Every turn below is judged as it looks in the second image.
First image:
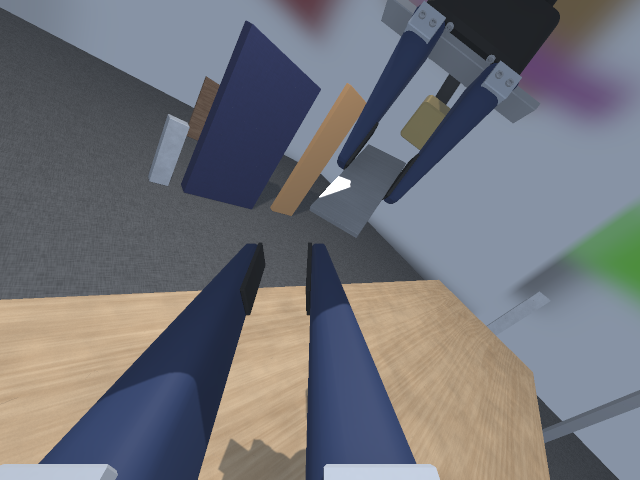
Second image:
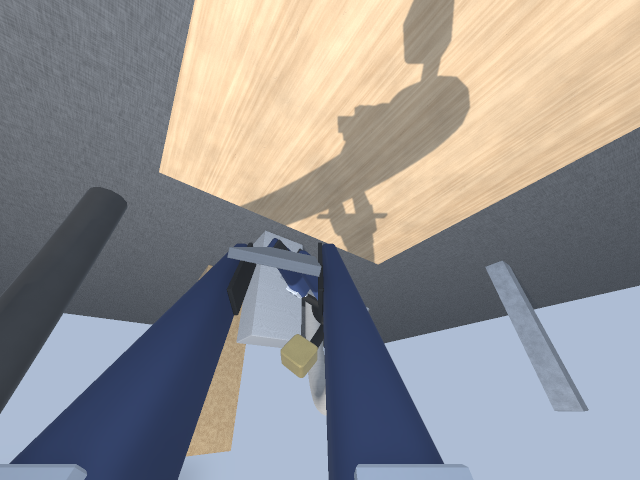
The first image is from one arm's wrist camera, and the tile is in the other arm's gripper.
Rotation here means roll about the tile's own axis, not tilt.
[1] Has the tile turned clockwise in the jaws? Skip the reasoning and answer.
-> yes
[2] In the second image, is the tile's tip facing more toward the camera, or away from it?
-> away
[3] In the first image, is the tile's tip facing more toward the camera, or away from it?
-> toward
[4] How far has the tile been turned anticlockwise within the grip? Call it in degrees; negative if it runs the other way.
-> -12
